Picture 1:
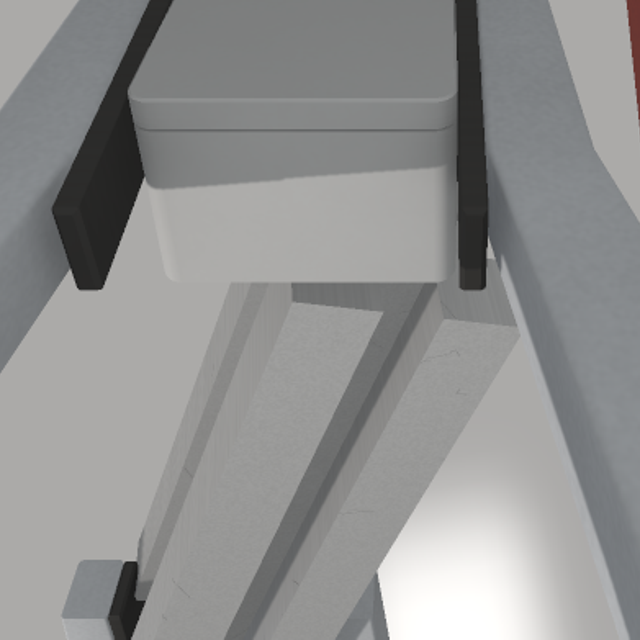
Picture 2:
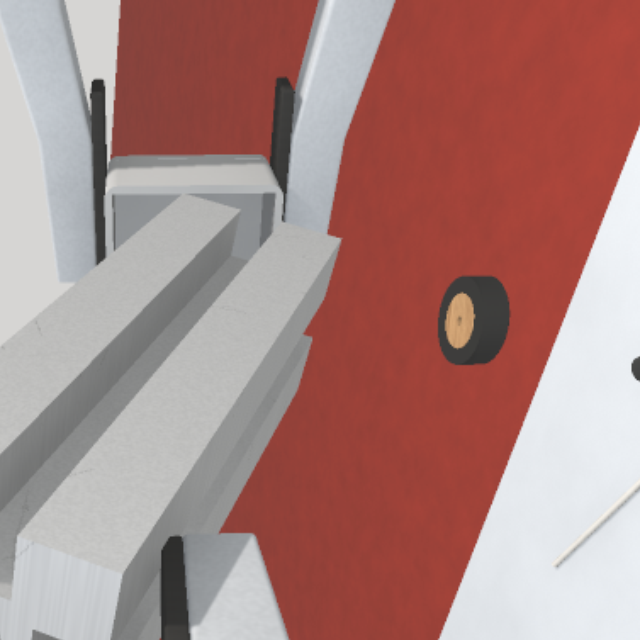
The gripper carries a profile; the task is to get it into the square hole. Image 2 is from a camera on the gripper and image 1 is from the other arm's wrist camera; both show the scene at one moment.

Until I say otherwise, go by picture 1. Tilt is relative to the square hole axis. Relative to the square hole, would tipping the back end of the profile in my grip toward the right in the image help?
Yes
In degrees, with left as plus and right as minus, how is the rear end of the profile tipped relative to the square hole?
+20°
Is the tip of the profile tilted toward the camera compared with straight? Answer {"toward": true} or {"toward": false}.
{"toward": true}
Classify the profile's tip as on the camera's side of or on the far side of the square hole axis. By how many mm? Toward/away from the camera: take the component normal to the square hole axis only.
Far side, 0.3 mm
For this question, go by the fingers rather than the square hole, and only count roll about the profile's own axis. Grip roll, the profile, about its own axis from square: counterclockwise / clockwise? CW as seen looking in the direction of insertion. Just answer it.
Clockwise
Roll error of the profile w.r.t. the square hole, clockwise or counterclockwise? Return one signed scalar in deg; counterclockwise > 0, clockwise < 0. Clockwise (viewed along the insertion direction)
-10
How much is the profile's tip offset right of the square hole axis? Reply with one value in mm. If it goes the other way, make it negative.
9.4
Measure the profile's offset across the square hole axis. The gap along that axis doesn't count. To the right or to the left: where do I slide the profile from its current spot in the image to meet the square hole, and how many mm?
To the left, 9.4 mm
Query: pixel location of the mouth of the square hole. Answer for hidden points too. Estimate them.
(323, 186)
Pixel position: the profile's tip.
(398, 224)
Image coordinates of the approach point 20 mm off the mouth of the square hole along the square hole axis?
(332, 299)
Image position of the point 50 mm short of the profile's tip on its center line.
(295, 444)
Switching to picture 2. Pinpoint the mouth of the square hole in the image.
(192, 276)
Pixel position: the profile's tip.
(242, 295)
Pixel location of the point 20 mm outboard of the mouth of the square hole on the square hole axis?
(197, 312)
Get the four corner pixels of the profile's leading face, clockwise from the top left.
(183, 193), (341, 238), (297, 389), (156, 344)
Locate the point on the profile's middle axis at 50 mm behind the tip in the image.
(154, 406)
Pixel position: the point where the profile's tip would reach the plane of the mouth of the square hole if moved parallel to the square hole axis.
(239, 282)
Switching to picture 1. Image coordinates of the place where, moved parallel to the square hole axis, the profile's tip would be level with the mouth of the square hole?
(396, 180)
